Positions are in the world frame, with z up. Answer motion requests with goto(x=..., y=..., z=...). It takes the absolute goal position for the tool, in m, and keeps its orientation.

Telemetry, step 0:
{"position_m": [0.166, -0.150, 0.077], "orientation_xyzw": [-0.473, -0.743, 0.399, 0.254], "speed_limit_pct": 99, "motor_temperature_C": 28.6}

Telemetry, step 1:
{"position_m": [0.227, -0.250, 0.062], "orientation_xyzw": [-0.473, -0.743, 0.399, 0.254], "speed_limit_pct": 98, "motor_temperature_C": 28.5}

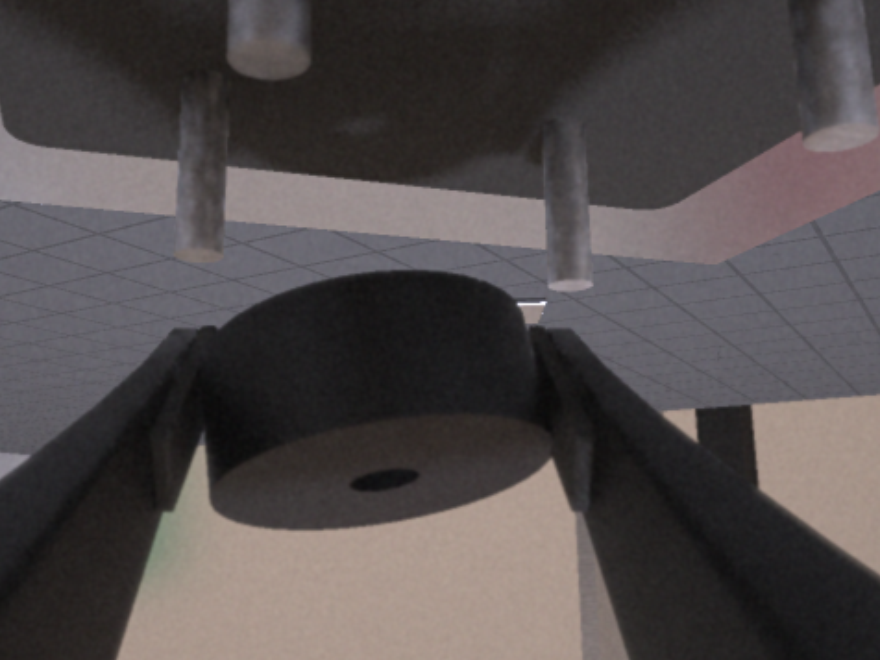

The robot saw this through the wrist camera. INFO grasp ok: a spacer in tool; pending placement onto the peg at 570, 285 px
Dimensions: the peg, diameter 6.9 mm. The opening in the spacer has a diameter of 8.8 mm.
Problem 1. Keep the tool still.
goto(x=0.227, y=-0.250, z=0.062)
